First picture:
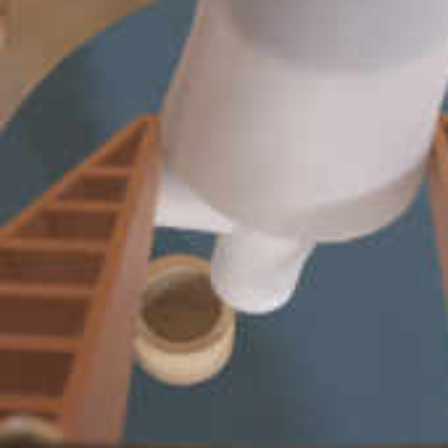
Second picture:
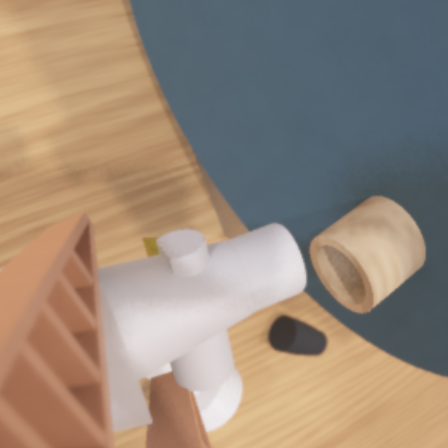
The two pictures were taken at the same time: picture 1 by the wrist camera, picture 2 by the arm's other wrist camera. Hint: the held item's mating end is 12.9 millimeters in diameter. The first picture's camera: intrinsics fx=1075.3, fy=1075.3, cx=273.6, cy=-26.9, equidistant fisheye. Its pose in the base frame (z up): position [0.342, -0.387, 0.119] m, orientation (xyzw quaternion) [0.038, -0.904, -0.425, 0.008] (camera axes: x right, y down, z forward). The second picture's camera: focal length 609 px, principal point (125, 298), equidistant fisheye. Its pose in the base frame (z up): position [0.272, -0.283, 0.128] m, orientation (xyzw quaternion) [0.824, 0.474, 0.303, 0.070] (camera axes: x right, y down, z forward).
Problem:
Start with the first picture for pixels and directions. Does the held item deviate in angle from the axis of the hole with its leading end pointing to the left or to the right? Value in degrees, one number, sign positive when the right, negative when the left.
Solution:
-7
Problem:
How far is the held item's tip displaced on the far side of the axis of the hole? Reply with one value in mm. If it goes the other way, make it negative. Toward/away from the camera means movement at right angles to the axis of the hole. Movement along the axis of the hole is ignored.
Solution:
+1
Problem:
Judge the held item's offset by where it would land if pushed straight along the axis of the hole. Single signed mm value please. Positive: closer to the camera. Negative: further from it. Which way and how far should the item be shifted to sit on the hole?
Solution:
1
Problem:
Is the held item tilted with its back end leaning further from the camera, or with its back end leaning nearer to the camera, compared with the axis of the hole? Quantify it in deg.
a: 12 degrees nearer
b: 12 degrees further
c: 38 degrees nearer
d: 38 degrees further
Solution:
b
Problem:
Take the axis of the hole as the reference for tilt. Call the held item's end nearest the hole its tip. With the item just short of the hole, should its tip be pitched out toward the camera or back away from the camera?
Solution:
Back away from the camera
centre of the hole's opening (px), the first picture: (180, 303)
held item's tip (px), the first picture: (251, 278)
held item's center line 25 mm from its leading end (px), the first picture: (284, 171)
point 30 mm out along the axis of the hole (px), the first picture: (178, 219)
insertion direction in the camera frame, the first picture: [-0.06, 0.64, 0.77]
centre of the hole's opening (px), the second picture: (340, 275)
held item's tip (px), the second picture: (288, 257)
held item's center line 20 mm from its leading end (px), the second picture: (183, 298)
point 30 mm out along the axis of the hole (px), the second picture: (217, 368)
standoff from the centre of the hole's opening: 10 mm
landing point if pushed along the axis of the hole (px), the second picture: (327, 228)
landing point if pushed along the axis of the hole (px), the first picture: (248, 302)
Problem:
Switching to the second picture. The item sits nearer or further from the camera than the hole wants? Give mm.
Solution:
Nearer, 7 mm.
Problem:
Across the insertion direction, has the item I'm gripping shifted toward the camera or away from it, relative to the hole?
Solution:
It has shifted toward the camera.
